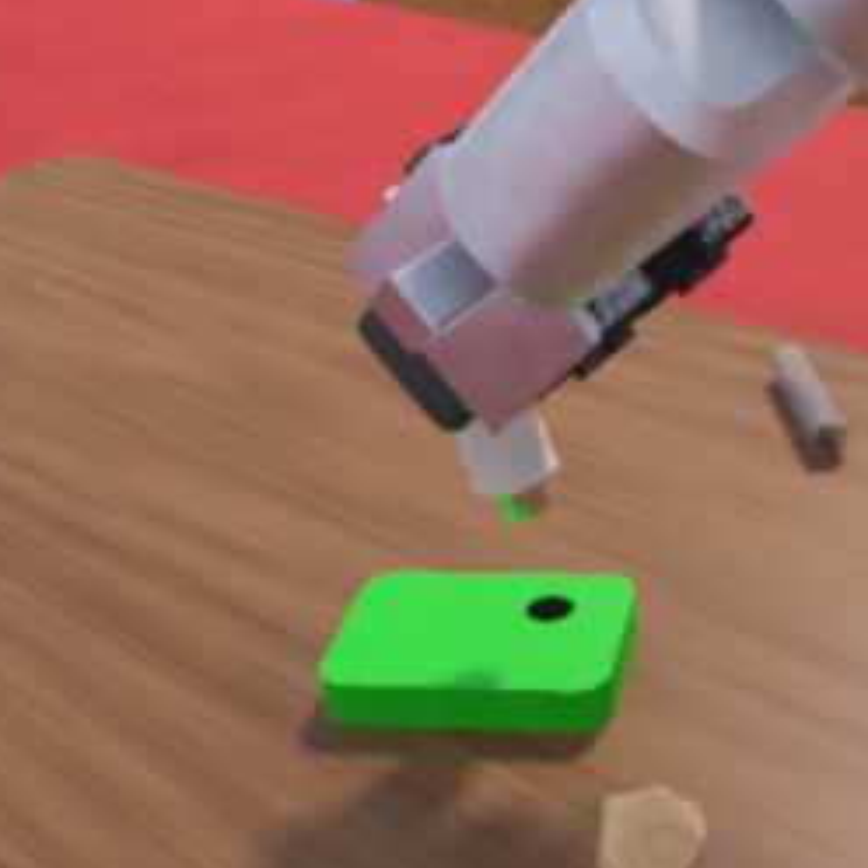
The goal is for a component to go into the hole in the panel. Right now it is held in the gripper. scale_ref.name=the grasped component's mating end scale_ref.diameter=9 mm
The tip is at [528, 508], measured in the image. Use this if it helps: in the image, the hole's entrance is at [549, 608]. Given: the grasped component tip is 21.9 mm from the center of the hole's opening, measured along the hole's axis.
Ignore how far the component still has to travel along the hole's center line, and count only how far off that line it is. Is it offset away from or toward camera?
Toward

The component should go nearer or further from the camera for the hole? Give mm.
Further, 2.0 mm.

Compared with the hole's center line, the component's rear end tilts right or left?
left

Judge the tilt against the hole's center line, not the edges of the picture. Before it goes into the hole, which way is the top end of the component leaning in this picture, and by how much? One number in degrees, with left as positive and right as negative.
12.4°

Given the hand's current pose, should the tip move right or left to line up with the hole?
right

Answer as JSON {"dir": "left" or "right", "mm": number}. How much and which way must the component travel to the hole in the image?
{"dir": "right", "mm": 1.6}

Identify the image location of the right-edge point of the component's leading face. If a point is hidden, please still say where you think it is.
[551, 500]

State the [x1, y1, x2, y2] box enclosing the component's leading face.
[505, 495, 551, 520]

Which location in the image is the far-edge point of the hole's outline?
[548, 595]

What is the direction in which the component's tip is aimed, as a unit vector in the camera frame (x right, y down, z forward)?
[0.30, 0.81, 0.50]

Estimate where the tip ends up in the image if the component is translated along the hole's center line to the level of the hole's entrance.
[542, 615]

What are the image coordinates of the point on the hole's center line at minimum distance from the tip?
[536, 501]
